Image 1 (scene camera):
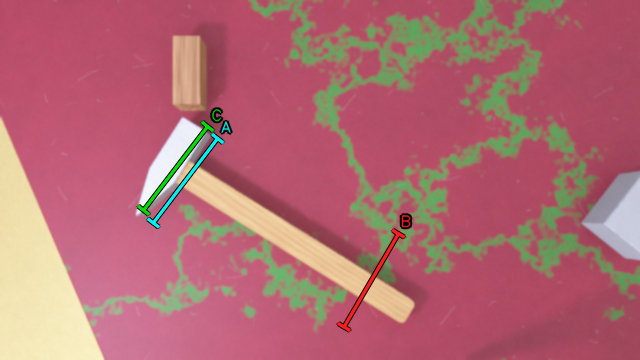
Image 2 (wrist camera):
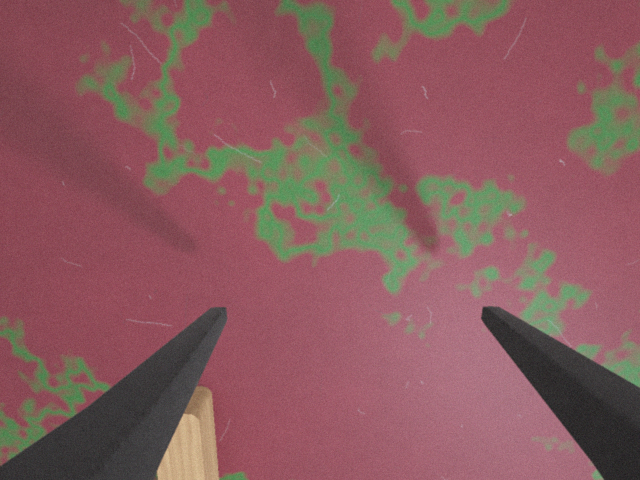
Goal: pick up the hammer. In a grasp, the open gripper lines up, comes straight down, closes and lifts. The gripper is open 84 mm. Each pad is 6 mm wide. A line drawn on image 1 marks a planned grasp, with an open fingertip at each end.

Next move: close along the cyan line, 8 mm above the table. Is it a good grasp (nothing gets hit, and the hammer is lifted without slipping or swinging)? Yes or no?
Yes

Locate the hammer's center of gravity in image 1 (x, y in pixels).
(191, 173)
